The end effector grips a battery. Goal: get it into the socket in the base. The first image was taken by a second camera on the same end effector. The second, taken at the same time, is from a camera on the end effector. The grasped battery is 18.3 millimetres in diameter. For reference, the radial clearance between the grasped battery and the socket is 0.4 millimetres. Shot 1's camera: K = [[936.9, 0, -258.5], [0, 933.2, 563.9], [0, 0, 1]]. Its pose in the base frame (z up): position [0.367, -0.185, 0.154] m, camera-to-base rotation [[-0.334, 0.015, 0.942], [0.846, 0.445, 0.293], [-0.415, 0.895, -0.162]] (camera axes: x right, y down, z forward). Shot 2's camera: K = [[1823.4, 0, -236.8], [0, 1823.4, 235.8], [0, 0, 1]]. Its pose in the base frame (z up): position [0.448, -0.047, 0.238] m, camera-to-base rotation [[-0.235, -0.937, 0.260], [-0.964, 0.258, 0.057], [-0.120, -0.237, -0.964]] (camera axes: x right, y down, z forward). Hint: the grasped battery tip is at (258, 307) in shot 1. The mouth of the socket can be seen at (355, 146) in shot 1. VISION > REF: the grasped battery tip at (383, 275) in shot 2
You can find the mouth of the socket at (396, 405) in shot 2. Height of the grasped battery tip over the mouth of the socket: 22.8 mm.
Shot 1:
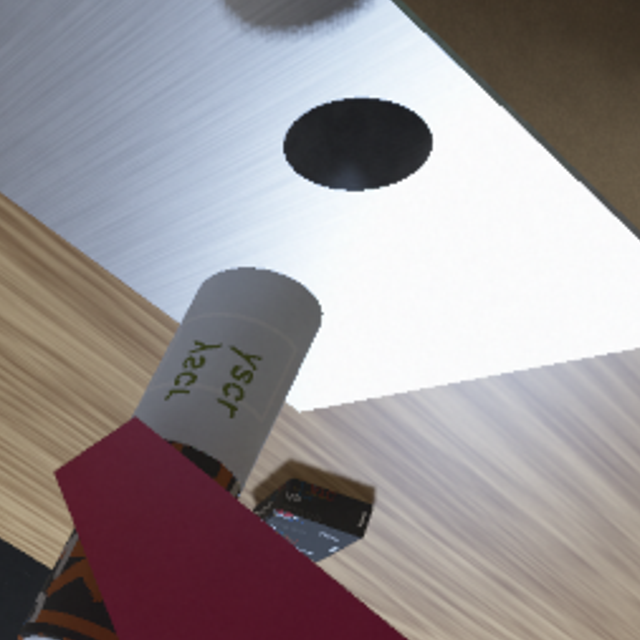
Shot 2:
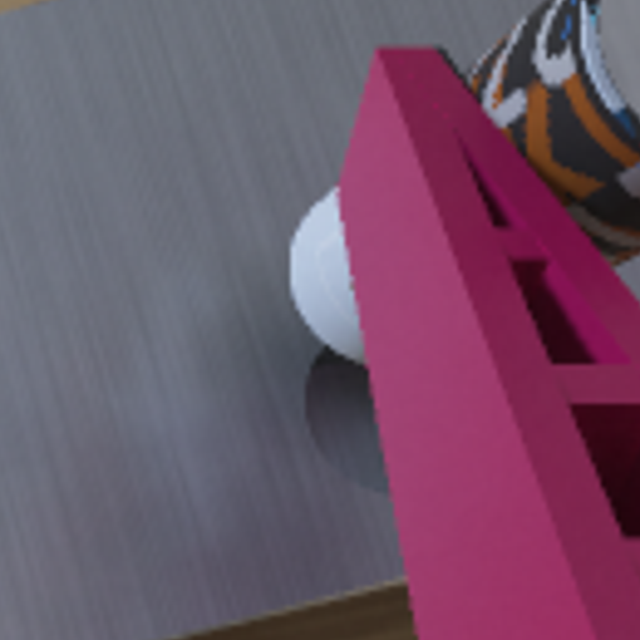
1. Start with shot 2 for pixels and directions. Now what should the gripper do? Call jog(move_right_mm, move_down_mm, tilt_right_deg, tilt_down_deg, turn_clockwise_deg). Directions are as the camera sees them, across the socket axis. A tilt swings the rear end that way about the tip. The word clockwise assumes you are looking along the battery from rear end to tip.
jog(5.2, 9.3, -7, 0, 0)
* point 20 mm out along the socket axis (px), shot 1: (311, 260)
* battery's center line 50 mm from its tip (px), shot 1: (122, 577)
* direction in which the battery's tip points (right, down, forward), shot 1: [0.51, -0.84, 0.22]
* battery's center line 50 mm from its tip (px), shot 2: (620, 112)
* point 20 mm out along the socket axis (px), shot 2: (441, 374)
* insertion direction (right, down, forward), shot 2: [0.12, 0.24, 0.96]
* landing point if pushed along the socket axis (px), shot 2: (339, 320)
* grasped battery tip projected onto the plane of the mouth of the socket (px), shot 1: (305, 185)
